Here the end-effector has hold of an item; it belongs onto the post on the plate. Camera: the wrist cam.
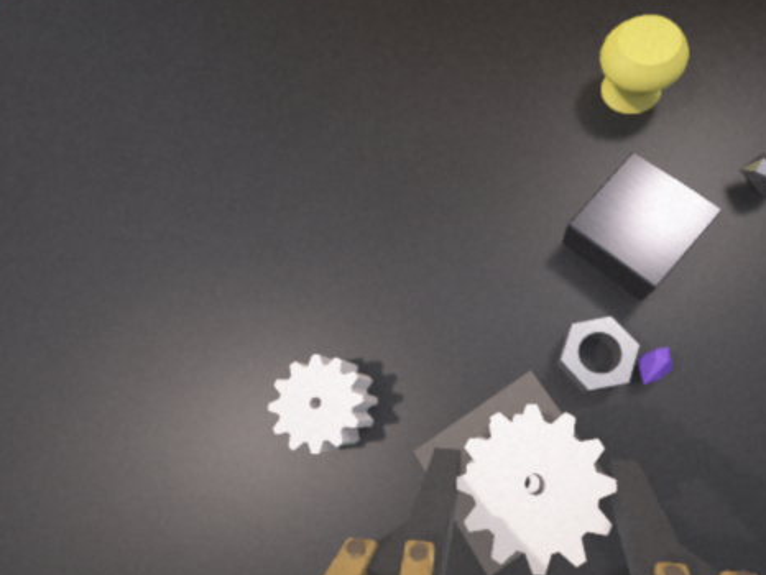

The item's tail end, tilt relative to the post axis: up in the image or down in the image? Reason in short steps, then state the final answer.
Leading end at [530, 482]
20 mm back along its center line: [534, 484]
If it were straight, that would be at [533, 493]
The difference has a component of 9.2 px up in the image
At about 3.55 px/mm, that's 9.2 / 3.55 = 2.6 mm
Its tail end leans asin(2.6 / 20) = 7° that way, so its leading end points down in the image
Answer: up

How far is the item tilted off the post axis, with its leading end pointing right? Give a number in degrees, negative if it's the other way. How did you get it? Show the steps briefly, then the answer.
Leading end at [530, 482]
20 mm back along its center line: [534, 484]
If it were straight, that would be at [533, 493]
The difference has a component of 1.0 px right
At about 3.37 px/mm, that's 1.0 / 3.37 = 0.3 mm
Its tail end leans asin(0.3 / 20) = 1° that way, so its leading end points left
Answer: -1
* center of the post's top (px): [522, 481]
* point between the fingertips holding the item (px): [532, 467]
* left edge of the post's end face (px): [514, 481]
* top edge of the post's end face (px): [522, 472]
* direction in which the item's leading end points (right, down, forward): [0.08, 0.34, 0.94]
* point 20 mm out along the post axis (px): [524, 491]
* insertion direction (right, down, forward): [0.10, 0.22, 0.97]

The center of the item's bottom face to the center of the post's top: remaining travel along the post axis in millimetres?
Unclear when looking along the axis: roughly 0 to 16 mm. A look from the side would settle it.
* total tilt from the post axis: 7°
